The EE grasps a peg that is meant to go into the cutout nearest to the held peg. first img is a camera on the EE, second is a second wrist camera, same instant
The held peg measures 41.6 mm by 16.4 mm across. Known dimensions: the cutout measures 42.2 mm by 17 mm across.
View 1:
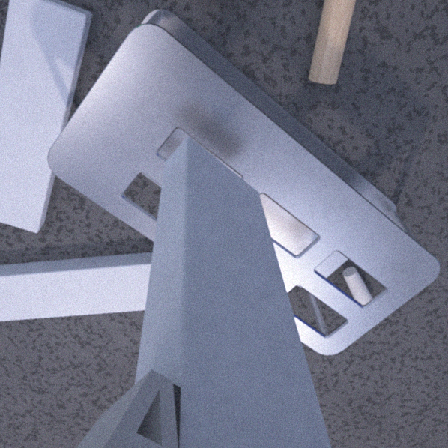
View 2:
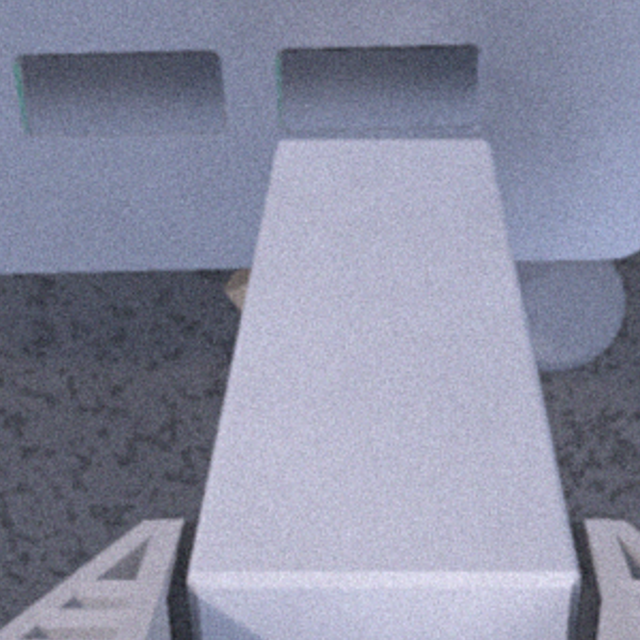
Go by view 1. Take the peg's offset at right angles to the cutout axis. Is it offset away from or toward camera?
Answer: Toward
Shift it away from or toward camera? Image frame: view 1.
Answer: Away
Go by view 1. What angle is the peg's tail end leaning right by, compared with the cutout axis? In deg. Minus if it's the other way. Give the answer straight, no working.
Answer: +1
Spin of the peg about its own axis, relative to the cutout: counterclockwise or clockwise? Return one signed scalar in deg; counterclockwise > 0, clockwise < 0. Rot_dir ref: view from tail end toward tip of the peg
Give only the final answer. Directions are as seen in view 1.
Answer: -1
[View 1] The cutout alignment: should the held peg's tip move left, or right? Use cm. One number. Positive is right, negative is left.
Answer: -0.56
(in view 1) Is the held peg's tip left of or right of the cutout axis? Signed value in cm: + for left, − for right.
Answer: -0.56
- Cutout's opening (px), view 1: (200,166)
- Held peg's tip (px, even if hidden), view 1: (212,177)
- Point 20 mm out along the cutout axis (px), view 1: (200,182)
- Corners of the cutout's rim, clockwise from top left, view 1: (177,127), (243,178), (221,201), (156,153)
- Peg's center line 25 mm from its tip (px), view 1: (214,203)
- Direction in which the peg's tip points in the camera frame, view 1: [0.00, -0.49, 0.87]
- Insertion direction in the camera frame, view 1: [0.02, -0.49, 0.87]
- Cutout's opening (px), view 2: (379,91)
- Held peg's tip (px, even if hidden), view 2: (384,178)
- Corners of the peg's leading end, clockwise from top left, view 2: (284,144), (483,144), (480,212), (287,212)
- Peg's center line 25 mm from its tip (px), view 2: (384,224)
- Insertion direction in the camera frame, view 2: [-0.02, -0.53, 0.85]
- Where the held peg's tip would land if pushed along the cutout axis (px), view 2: (381,133)
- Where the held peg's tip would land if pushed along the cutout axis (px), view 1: (211,152)
